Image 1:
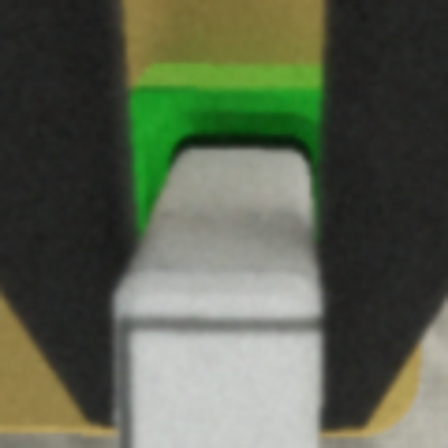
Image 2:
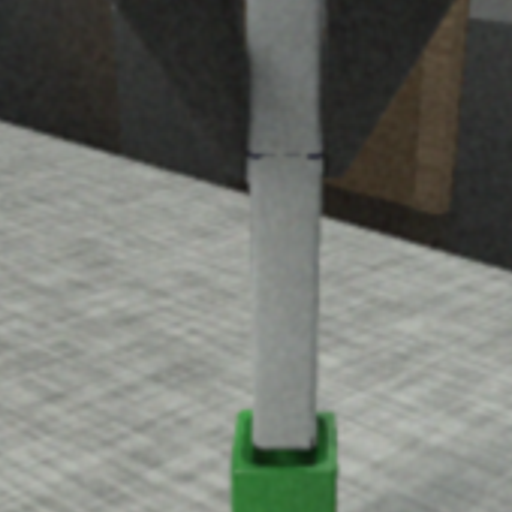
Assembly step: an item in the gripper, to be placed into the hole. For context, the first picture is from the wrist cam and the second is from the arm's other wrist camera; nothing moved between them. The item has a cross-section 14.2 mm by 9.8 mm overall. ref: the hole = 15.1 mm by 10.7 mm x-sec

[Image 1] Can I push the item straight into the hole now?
Yes. It's lined up and straight, so slide it straight in.
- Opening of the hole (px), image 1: (240, 247)
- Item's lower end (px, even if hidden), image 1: (240, 255)
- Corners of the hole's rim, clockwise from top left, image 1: (166, 134), (315, 135), (311, 356), (168, 355)
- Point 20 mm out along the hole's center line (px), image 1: (235, 284)
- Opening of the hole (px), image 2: (285, 438)
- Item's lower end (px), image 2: (285, 430)
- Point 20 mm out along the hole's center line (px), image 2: (285, 322)
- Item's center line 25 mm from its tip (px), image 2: (285, 282)
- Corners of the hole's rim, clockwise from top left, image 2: (254, 417), (317, 418), (318, 462), (250, 461)
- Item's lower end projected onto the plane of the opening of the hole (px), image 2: (285, 437)
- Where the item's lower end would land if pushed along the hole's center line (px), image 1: (240, 253)
